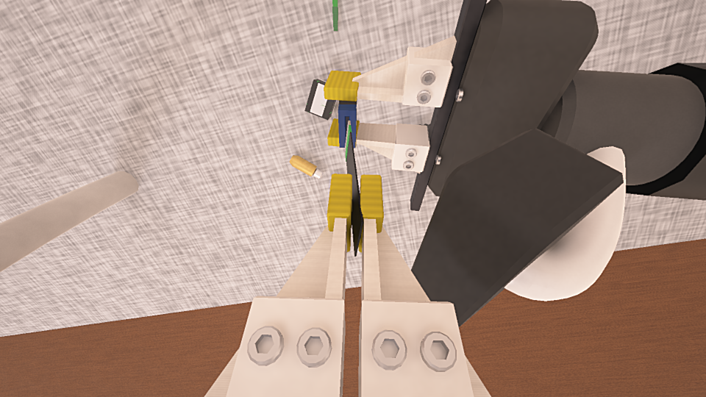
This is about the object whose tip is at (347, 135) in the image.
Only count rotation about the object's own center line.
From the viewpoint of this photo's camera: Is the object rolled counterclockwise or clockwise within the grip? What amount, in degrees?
6 deg clockwise

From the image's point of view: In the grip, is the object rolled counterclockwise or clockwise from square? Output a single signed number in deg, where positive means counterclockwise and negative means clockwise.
-6
